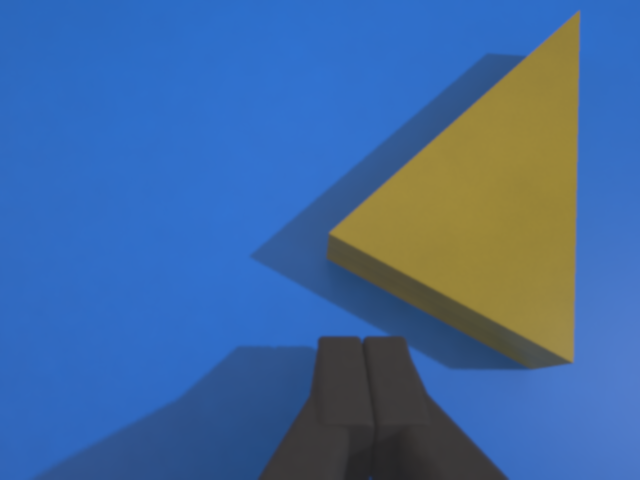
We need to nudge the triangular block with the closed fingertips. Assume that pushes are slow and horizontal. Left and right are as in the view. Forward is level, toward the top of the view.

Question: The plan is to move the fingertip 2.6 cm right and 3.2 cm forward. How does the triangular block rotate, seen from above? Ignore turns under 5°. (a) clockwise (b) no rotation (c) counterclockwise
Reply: b

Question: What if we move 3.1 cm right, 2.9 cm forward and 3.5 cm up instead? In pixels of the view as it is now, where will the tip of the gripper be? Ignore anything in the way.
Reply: (527, 199)

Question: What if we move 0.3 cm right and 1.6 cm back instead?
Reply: (373, 435)
